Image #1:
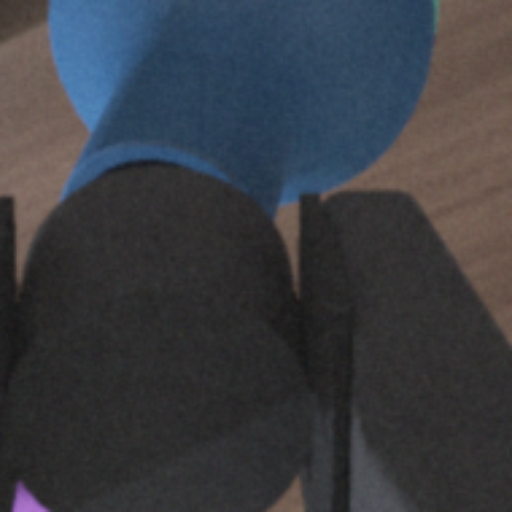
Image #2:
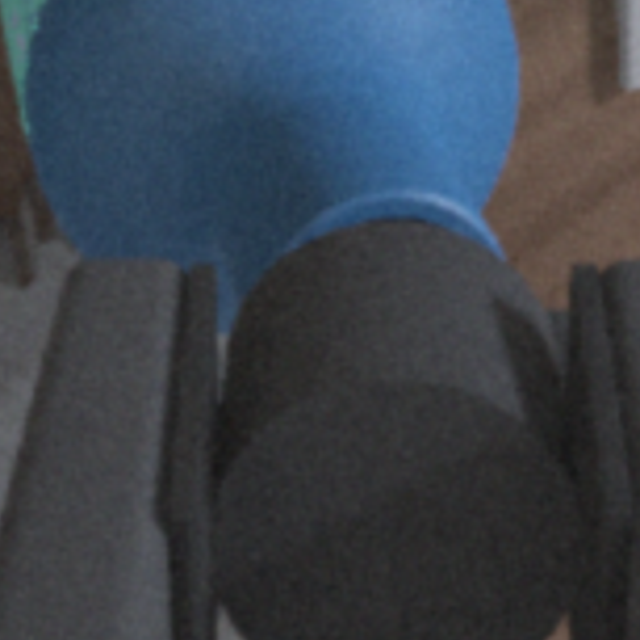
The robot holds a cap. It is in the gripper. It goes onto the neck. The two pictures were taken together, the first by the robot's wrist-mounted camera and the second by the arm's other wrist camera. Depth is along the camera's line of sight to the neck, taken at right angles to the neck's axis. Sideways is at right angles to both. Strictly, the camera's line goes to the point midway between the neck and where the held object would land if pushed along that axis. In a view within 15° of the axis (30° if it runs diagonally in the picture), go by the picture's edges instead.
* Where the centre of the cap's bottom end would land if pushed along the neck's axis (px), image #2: (367, 320)
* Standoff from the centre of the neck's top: 6.6 mm
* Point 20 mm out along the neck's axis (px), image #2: (463, 481)
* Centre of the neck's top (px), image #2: (386, 319)
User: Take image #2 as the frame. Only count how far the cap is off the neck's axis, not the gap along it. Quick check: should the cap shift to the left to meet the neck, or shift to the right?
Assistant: It should shift to the right.
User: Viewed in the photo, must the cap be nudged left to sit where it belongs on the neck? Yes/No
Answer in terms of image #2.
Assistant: No
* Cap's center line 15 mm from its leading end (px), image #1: (158, 398)
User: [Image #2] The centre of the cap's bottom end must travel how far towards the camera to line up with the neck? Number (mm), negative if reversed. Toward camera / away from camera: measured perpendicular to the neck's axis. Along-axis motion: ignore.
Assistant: -0.6
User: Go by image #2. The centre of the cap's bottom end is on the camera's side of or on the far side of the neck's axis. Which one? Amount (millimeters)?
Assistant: Camera's side, 0.6 mm
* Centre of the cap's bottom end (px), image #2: (390, 369)
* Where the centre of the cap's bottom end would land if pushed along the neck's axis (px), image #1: (174, 237)
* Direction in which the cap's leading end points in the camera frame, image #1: [-0.02, -0.33, 0.94]
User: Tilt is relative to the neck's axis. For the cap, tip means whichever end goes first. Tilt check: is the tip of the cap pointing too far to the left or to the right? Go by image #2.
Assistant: right
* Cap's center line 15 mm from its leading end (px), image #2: (394, 515)
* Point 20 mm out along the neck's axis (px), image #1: (101, 387)
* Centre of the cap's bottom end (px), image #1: (157, 283)
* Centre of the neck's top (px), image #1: (159, 234)
